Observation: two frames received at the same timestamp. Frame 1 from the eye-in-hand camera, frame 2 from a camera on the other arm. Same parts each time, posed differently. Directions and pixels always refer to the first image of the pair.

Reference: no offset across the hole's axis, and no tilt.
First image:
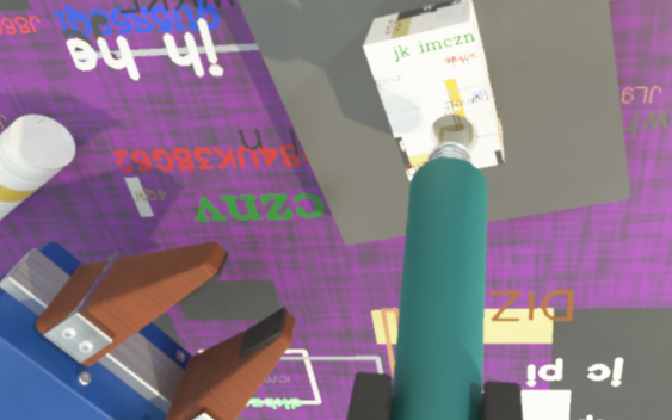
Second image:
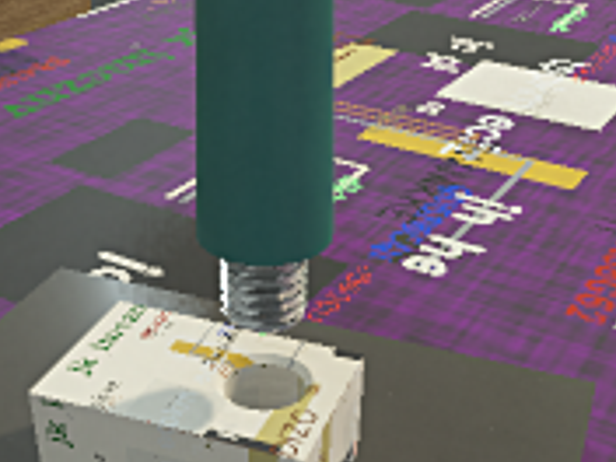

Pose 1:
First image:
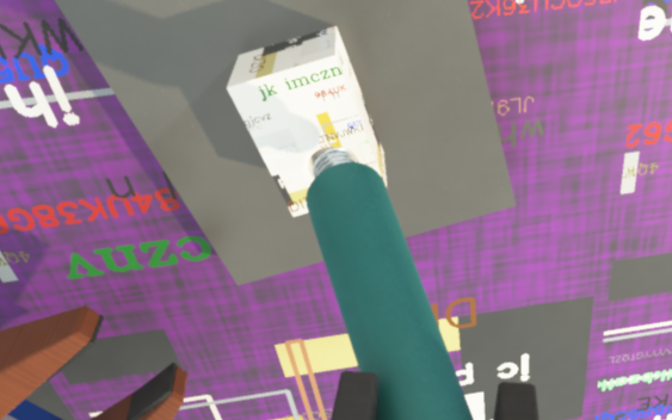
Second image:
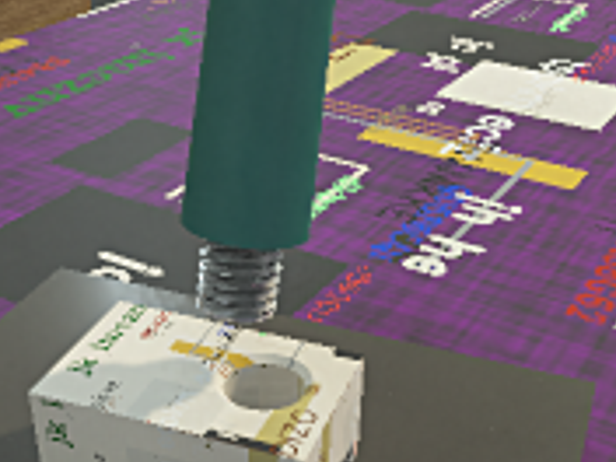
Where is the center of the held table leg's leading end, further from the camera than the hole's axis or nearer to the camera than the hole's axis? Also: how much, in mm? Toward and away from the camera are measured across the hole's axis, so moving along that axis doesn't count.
nearer, 9.4 mm
